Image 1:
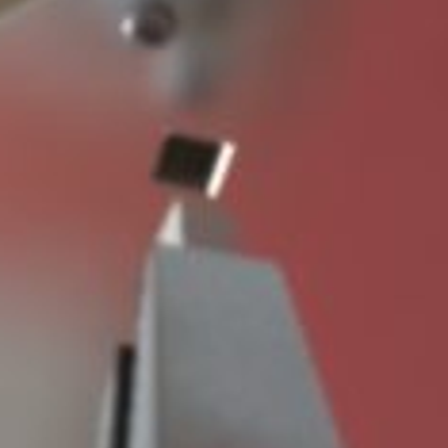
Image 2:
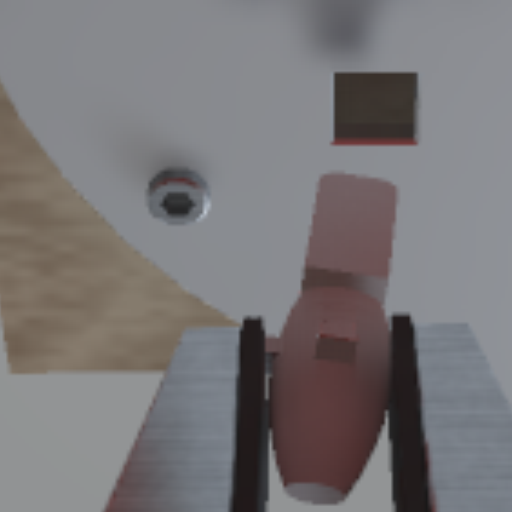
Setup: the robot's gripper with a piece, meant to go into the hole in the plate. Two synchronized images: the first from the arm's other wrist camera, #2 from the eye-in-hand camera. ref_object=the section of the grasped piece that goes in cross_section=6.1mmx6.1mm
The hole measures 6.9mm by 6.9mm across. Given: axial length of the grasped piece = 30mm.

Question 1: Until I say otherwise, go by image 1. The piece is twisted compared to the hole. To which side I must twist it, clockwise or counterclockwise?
Counterclockwise
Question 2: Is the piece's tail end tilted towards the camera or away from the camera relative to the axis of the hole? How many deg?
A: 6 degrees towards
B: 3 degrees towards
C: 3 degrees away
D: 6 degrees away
A
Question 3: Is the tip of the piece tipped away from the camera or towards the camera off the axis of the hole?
away
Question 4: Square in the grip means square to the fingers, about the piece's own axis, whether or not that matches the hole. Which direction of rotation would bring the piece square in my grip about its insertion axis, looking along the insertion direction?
Counterclockwise
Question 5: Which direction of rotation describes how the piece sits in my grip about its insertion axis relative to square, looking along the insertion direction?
Clockwise
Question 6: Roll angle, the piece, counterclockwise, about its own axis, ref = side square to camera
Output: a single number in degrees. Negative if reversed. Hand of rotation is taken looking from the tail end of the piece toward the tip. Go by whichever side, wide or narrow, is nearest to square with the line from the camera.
-26
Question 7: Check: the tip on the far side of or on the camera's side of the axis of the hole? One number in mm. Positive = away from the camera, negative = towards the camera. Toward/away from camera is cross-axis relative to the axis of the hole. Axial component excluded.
-1.9
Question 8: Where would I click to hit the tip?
(193, 215)
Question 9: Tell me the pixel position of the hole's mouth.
(189, 164)
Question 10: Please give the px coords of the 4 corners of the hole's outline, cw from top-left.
(168, 134), (227, 147), (210, 193), (152, 181)
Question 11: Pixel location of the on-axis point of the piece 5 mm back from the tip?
(196, 243)
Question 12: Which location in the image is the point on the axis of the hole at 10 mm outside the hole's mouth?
(191, 222)
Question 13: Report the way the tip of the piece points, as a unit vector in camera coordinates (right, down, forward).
[-0.05, -0.50, 0.87]
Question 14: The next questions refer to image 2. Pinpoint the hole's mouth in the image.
(375, 109)
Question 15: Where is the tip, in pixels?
(356, 195)
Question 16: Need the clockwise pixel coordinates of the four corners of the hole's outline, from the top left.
(334, 75), (418, 75), (414, 142), (333, 142)
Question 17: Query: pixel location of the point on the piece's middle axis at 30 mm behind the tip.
(315, 492)
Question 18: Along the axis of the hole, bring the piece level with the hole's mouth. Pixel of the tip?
(352, 111)
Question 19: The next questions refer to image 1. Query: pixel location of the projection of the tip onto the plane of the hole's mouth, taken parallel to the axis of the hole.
(192, 151)
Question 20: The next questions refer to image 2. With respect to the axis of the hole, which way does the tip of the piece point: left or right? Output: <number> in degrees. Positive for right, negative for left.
7
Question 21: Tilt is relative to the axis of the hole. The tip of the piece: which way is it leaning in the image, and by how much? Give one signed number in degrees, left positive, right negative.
-7°
